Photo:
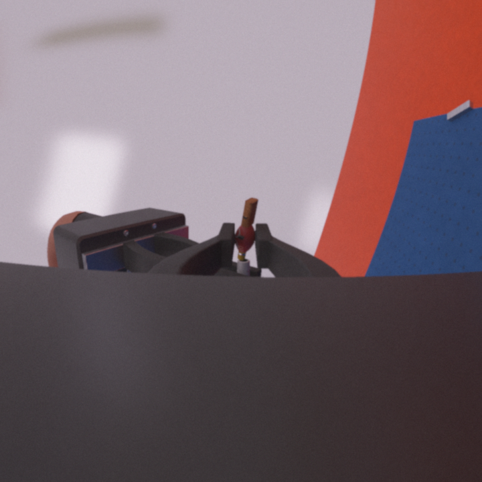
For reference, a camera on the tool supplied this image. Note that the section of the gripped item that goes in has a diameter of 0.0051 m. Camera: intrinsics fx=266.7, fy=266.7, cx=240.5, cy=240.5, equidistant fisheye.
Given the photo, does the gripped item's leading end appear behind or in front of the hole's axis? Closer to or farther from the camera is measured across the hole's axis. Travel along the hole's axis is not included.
In front
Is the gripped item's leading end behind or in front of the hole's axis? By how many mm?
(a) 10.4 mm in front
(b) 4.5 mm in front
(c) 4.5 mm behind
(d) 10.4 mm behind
a
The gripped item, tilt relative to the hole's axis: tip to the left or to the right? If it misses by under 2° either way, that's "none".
Left
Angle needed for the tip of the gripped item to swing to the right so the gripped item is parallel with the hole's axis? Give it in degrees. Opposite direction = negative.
8.6
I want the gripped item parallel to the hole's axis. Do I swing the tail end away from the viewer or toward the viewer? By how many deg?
10.8° away
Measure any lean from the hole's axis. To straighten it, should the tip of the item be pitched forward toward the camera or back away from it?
The tip should be pitched forward toward the camera.
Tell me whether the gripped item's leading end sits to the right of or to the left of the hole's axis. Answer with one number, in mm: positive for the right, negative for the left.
-1.8
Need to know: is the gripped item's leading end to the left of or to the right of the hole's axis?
Left
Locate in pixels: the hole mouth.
(243, 260)
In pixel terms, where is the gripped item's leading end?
(241, 258)
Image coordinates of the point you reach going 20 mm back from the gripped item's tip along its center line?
(246, 230)
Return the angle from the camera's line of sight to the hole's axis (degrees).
70.4
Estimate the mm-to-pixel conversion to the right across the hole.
1.5
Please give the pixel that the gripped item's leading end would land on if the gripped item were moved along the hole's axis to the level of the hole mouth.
(241, 265)
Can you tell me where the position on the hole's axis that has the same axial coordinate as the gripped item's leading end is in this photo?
(243, 253)
